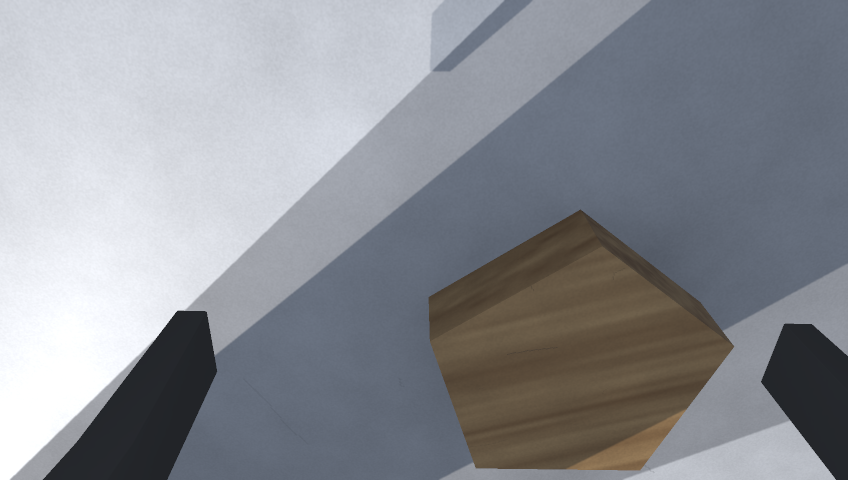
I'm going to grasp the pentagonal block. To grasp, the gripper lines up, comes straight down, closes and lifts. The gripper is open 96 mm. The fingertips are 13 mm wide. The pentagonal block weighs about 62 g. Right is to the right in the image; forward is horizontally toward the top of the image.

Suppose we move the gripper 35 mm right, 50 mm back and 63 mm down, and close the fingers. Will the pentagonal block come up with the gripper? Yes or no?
Yes
